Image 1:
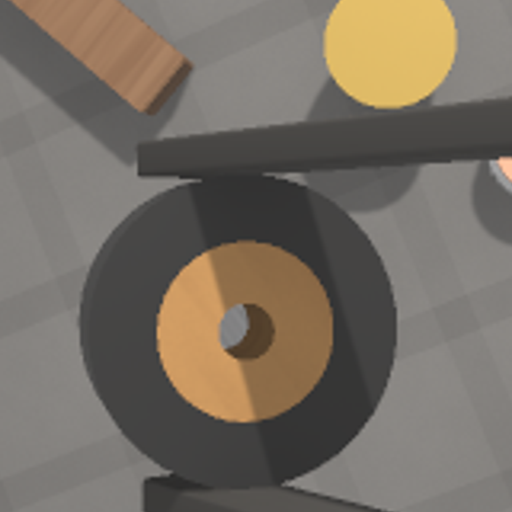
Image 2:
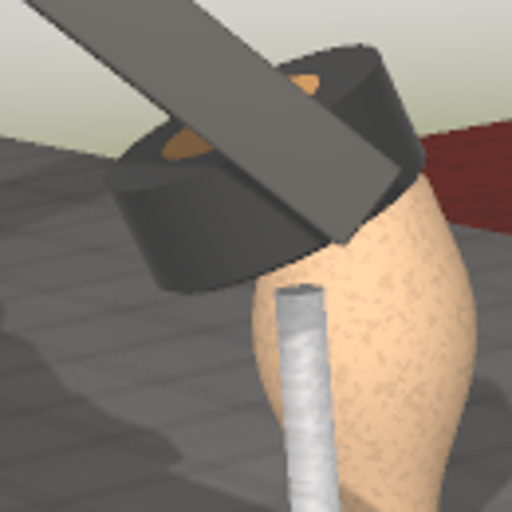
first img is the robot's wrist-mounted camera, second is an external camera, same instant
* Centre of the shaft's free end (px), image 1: (229,331)
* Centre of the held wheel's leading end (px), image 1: (222,322)
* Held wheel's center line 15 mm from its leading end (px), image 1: (245,331)
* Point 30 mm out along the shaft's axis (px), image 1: (186,353)
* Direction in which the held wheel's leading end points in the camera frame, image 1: [-0.20, -0.03, 0.98]
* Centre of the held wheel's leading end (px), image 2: (291,222)
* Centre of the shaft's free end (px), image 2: (299,289)
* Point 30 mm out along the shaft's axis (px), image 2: (282,61)
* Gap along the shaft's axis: 9.4 mm
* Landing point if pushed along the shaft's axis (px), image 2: (296,293)
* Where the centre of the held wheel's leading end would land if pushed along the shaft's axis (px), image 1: (234,317)
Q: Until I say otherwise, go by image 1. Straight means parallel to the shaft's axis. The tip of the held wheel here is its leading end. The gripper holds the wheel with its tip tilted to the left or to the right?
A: The tip is tilted to the left.
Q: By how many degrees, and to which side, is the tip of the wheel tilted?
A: 21° to the left
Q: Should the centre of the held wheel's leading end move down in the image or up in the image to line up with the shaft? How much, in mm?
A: Down, 2.0 mm
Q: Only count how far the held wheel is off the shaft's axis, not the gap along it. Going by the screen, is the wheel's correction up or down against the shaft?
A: The correction is down on the screen.
